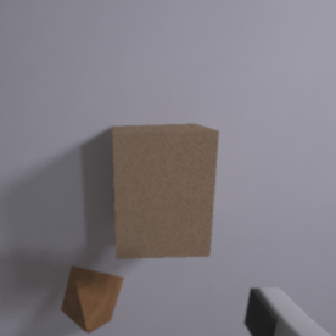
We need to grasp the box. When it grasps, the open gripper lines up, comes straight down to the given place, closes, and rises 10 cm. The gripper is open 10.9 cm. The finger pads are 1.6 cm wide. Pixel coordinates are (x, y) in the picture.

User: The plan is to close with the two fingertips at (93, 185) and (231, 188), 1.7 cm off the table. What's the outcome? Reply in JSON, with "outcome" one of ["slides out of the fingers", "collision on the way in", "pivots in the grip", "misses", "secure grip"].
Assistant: {"outcome": "secure grip"}
